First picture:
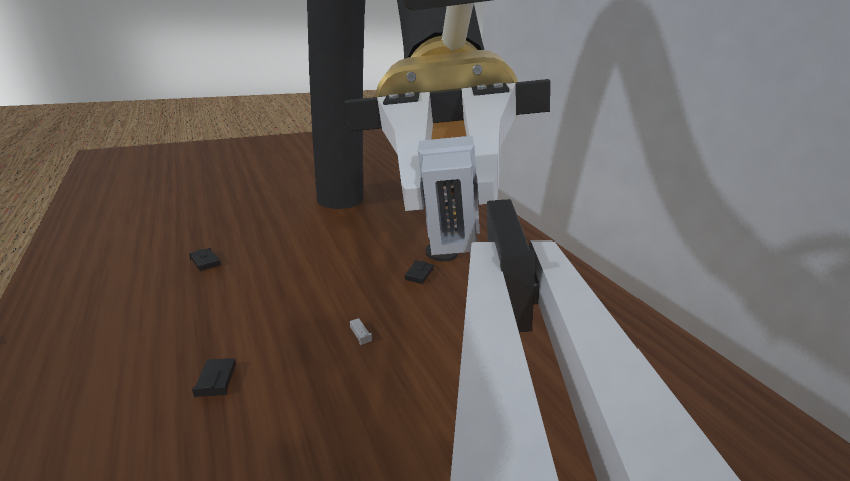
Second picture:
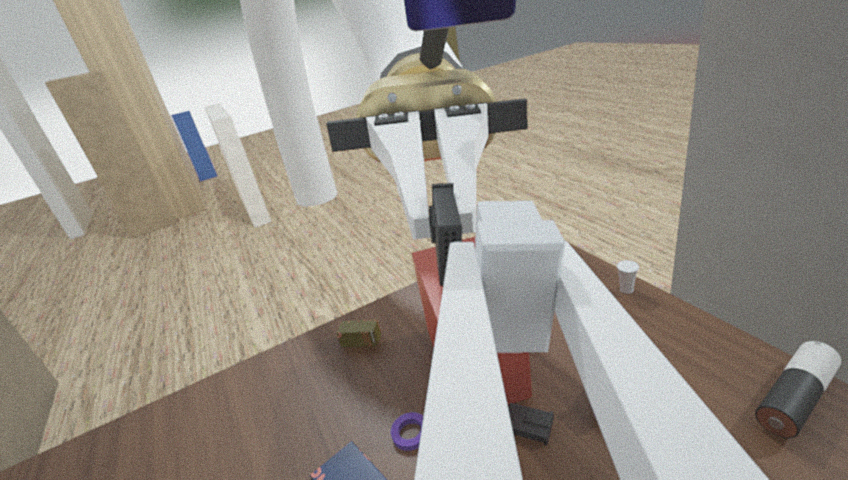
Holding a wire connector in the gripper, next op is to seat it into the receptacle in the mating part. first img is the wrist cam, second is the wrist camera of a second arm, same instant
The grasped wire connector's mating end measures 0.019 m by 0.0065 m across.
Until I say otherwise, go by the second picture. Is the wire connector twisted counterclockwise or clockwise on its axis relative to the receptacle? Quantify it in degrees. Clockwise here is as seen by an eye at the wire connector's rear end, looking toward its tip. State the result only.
1° clockwise
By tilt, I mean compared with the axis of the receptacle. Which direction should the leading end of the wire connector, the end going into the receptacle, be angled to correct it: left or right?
left
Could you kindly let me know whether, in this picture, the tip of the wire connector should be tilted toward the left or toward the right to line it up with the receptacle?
The tip should be tilted toward the left.
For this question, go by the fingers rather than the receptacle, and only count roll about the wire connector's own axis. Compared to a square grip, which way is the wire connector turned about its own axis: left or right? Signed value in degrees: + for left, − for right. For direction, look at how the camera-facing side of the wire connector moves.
-4
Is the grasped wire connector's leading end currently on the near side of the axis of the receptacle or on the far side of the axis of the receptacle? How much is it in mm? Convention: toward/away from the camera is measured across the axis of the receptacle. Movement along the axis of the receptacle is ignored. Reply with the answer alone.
2.4 mm to the far side
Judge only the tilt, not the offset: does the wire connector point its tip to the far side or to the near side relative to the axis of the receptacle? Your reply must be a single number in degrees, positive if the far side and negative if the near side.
-1
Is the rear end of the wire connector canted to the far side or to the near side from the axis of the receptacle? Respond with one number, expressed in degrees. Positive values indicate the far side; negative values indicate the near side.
1
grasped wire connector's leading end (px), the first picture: (499, 231)
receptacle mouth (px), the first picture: (450, 213)
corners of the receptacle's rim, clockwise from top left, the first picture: (434, 181), (460, 179), (465, 242), (441, 244)
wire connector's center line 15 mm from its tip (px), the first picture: (507, 261)
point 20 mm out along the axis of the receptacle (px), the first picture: (452, 249)
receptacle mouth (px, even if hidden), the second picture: (500, 246)
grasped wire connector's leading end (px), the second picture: (450, 257)
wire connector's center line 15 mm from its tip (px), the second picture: (446, 231)
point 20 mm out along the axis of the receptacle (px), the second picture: (490, 211)
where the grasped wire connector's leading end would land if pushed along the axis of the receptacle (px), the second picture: (451, 263)
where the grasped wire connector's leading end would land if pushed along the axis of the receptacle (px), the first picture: (498, 226)
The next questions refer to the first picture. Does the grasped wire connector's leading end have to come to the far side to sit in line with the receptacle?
no
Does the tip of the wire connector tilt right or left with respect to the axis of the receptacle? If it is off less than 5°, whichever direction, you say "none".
none
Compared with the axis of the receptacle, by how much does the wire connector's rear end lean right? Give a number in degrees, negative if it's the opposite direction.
1
